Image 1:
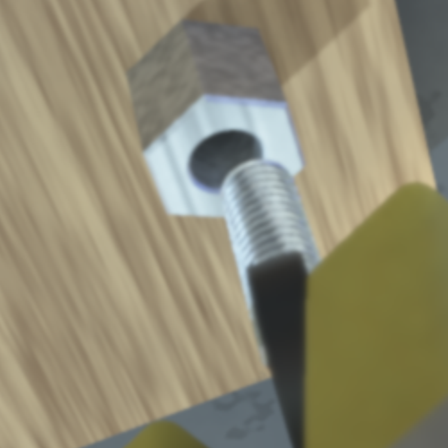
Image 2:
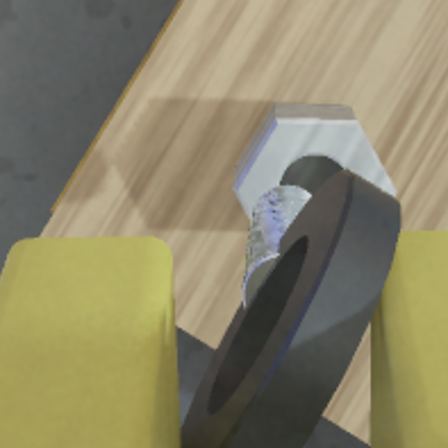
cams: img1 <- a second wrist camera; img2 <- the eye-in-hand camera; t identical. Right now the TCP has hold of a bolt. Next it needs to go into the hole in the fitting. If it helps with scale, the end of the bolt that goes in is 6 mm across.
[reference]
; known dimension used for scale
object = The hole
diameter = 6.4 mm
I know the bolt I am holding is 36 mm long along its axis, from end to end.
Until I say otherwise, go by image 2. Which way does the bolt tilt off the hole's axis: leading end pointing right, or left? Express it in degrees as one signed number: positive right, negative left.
2
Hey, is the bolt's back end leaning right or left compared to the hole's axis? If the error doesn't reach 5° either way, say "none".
none
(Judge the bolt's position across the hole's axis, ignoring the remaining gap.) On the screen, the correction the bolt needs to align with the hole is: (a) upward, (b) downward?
(a) upward
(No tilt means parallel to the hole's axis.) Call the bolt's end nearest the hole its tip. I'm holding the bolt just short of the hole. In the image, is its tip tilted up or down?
Up
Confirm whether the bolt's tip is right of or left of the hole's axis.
left
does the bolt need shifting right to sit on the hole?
yes
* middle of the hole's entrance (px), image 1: [227, 162]
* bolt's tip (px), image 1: [257, 188]
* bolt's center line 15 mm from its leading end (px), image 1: [295, 319]
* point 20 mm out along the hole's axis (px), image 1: [282, 340]
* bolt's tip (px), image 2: [287, 219]
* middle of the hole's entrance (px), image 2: [315, 191]
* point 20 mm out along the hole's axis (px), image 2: [326, 244]
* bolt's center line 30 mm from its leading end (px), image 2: [281, 371]
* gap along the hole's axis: 6.7 mm
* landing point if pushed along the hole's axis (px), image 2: [285, 203]
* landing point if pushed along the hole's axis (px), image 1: [240, 136]
